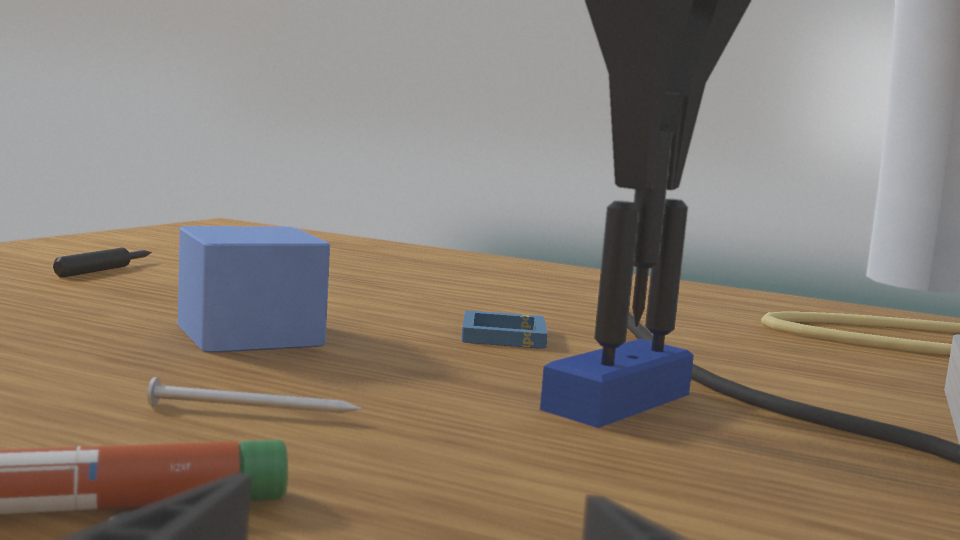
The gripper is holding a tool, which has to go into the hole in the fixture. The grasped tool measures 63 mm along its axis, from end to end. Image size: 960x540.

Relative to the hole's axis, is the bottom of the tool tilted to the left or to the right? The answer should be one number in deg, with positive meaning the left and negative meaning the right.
0
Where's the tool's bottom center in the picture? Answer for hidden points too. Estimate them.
x=636, y=326
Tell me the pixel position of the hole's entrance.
x=633, y=357
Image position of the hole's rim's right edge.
x=640, y=357
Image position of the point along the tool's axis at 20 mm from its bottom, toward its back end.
x=642, y=264
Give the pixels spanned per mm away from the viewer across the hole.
0.7
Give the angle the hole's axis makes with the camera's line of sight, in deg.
76
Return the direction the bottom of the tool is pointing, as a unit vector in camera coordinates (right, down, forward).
[-0.07, 0.98, 0.17]
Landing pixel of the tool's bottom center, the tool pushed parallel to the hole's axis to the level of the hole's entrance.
x=633, y=357
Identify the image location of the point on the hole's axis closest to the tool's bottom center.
x=636, y=326
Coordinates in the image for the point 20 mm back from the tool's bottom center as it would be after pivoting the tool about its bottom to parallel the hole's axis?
x=642, y=264
